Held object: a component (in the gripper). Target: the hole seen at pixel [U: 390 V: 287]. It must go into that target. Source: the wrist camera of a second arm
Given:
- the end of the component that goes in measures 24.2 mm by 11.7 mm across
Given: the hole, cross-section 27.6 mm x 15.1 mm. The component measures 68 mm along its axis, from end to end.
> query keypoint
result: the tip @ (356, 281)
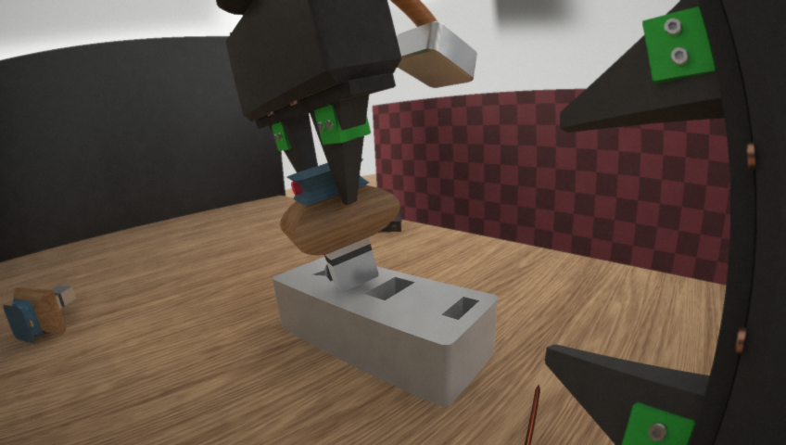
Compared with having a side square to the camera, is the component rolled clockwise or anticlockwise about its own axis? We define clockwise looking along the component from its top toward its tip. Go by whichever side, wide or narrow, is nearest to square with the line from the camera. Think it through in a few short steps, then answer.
Across its tip, its midline runs from (339, 289) to (374, 273)
Square to the camera, that would run from (337, 287) to (375, 275)
So it's rolled about 16° anticlockwise
Answer: Anticlockwise
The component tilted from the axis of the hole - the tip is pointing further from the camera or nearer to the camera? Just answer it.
Further
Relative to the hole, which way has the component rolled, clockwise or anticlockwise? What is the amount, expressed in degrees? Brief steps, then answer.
Across its tip, its midline runs from (339, 289) to (374, 273)
Matched to the hole, that would run from (343, 291) to (369, 271)
So it's rolled about 23° clockwise
Answer: 23° clockwise
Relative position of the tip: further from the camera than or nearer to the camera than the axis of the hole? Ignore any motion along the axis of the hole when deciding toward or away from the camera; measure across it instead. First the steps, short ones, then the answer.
Tip at (356, 281), hole at (390, 287)
Gap along the axis ≈ 2.7 mm
Pushed straight in, it lands at (357, 285)
Its miss has a component of 5.0 px further from the camera
Scale that way ≈ 0.73 px/mm
Offset = 5.0 / 0.73 = 6.8 mm
Answer: Further
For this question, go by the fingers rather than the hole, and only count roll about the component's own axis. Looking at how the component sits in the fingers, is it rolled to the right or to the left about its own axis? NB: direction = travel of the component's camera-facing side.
Left
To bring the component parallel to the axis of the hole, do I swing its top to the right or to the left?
Right
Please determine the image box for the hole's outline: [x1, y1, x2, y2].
[363, 276, 415, 300]
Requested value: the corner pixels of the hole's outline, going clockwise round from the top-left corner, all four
(363, 293), (394, 276), (415, 282), (384, 300)
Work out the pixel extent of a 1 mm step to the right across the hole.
1.8
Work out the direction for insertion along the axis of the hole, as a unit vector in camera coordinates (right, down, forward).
[0.05, 0.97, 0.25]
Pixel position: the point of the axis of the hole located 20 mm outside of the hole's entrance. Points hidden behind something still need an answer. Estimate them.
(388, 254)
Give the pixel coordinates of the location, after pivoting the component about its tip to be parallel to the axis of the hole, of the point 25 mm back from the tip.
(352, 240)
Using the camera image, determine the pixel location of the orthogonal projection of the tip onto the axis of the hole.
(389, 283)
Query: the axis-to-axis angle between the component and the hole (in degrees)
11
